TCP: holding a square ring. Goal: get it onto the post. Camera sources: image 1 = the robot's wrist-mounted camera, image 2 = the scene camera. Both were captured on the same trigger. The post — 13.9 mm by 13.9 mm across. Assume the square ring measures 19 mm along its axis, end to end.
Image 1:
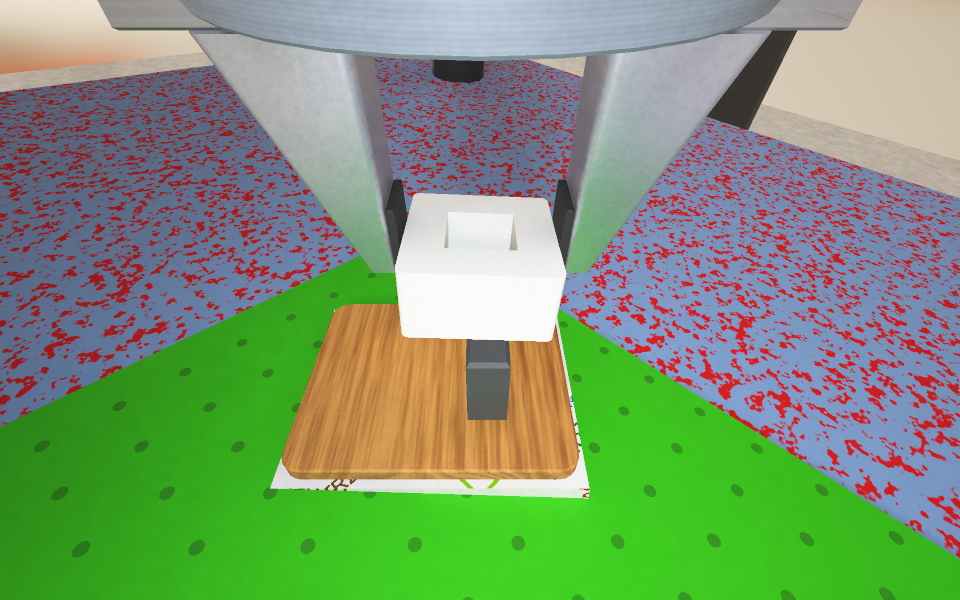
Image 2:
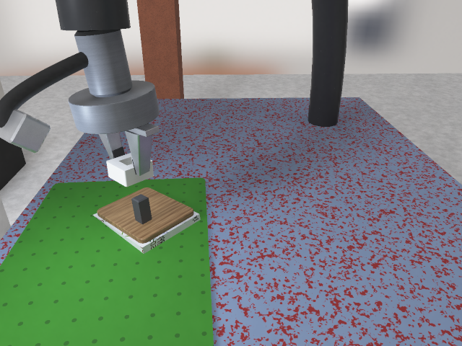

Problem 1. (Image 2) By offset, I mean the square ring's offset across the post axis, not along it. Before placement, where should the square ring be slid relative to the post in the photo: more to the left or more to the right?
It should be slid more to the right.
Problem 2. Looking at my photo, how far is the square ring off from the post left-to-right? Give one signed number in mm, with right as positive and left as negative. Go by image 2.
-5.1 mm
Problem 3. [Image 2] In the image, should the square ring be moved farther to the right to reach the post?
Yes
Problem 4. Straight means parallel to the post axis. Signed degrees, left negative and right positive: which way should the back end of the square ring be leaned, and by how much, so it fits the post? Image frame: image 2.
-3°
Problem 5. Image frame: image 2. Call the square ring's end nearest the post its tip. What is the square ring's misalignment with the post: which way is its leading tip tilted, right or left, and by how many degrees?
Left, 3 degrees
